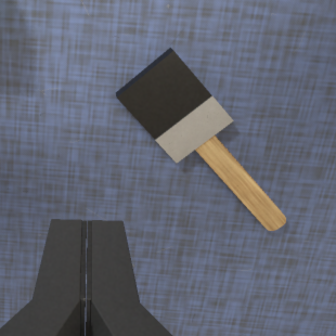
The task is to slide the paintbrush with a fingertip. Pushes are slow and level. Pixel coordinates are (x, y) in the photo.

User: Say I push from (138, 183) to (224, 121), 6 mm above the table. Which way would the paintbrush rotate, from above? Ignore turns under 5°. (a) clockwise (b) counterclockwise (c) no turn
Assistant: b
